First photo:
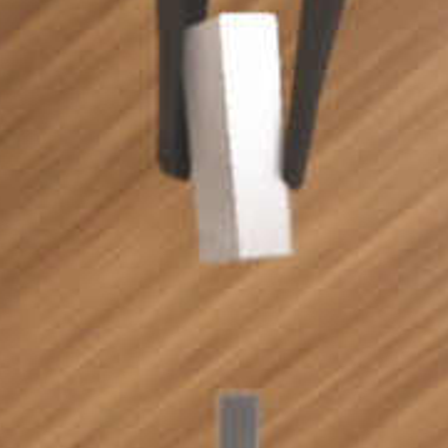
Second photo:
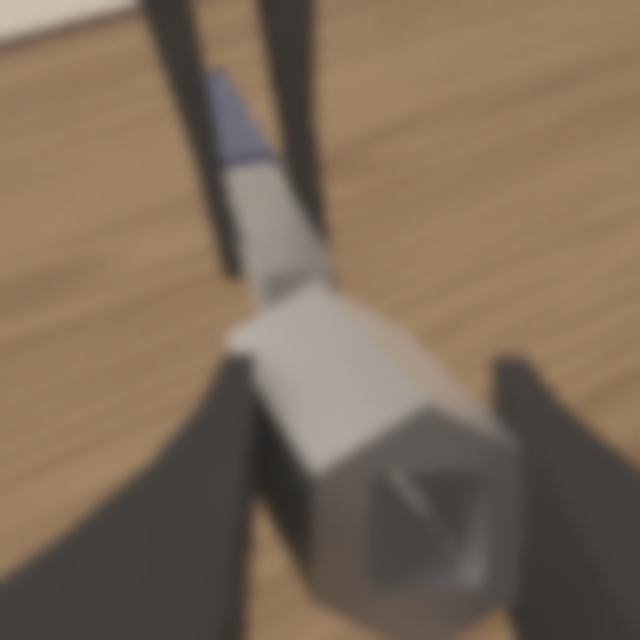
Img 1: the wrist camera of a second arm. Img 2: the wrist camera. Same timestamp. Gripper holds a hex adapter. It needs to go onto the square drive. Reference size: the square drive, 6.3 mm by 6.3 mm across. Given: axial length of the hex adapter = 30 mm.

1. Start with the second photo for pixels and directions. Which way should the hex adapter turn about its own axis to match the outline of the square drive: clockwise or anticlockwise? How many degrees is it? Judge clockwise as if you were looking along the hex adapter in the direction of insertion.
anticlockwise, 11°

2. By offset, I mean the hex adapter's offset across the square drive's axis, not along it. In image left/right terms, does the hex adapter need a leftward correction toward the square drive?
No

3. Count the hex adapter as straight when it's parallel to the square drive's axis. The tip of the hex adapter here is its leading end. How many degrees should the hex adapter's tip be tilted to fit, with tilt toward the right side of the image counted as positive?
6°

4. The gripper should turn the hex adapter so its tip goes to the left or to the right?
So the tip goes to the right.

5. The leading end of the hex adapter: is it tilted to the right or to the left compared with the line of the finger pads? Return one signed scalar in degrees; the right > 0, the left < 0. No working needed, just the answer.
-11

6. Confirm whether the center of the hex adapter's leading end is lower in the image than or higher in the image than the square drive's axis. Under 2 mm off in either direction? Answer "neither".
neither

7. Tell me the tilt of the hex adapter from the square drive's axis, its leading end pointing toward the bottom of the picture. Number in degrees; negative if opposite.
-1

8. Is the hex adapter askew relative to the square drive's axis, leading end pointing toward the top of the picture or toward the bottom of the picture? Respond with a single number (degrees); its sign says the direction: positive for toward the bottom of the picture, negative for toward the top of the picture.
-1
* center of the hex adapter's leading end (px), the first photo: (248, 260)
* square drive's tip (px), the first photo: (237, 391)
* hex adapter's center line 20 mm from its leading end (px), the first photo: (236, 112)
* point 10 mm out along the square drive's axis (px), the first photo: (238, 324)
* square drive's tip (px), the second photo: (303, 308)
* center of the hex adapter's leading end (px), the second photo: (313, 382)
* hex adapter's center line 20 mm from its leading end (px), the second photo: (382, 472)
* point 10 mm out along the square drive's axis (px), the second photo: (316, 338)
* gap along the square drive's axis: 19.1 mm
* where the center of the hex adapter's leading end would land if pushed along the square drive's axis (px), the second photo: (288, 319)
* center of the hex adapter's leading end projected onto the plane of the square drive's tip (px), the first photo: (246, 390)

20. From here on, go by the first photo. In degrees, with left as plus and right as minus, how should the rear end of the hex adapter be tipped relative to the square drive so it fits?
-5°
